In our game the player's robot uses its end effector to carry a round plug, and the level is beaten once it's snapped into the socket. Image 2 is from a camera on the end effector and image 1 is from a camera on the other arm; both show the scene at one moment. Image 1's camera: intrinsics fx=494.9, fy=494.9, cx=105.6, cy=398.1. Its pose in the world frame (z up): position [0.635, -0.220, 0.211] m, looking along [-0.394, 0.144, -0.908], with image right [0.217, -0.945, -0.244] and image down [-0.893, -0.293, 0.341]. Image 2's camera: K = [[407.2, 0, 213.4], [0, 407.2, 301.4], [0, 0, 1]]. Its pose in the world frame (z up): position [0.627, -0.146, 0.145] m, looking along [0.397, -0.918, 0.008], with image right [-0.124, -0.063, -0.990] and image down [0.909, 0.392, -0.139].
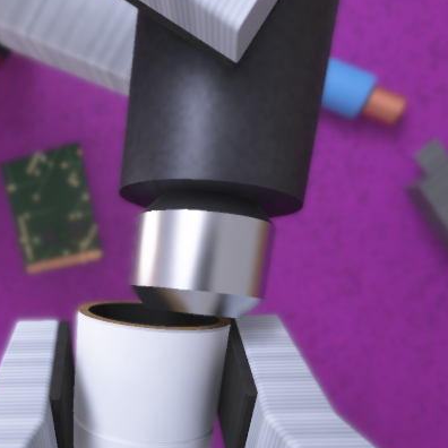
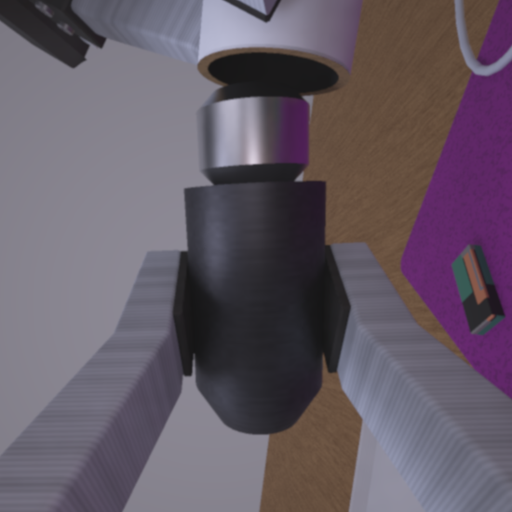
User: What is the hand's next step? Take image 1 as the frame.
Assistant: Swing the round plug's back end 8° toward the camera, pivoting on its tip. Move the round plug 5.3 mm left and 3.1 mm away from the camera. Then guide it straight in.
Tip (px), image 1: (192, 313)
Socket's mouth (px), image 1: (153, 313)
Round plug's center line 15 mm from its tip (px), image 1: (209, 194)
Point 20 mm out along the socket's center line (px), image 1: (169, 157)
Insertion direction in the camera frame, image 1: [-0.07, 0.94, 0.34]
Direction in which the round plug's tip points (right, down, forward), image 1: [-0.11, 0.97, 0.20]
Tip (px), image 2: (251, 92)
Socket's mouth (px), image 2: (272, 75)
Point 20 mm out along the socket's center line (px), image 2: (254, 218)
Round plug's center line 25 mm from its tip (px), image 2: (255, 252)
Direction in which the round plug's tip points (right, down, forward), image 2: [-0.05, -0.97, -0.24]
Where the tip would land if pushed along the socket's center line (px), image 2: (252, 84)
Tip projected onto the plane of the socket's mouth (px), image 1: (191, 321)
